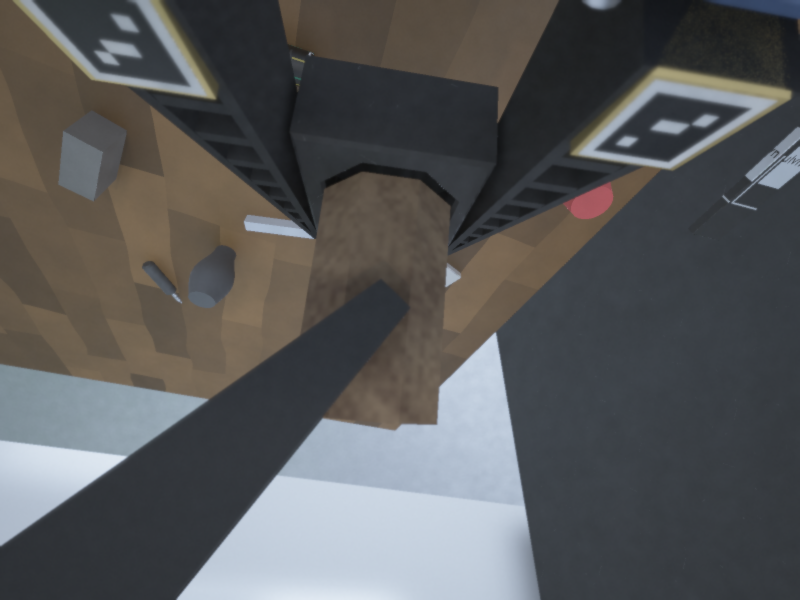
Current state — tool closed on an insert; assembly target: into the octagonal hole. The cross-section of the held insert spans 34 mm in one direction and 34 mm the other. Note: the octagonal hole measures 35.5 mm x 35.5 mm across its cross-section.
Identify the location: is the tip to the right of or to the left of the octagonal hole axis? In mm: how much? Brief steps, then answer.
Tip at (386, 210), octagonal hole at (388, 207)
Gap along the axis ≈ 1.3 mm
Pushed straight in, it lands at (387, 206)
Its miss has a component of 1.7 px to the left
Scale that way ≈ 3.48 px/mm
Offset = 1.7 / 3.48 = 0.5 mm
=> Left, 0.5 mm
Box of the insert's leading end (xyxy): [325, 173, 448, 237]
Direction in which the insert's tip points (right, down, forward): [0.09, -0.96, 0.27]
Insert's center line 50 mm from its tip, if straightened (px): (365, 389)
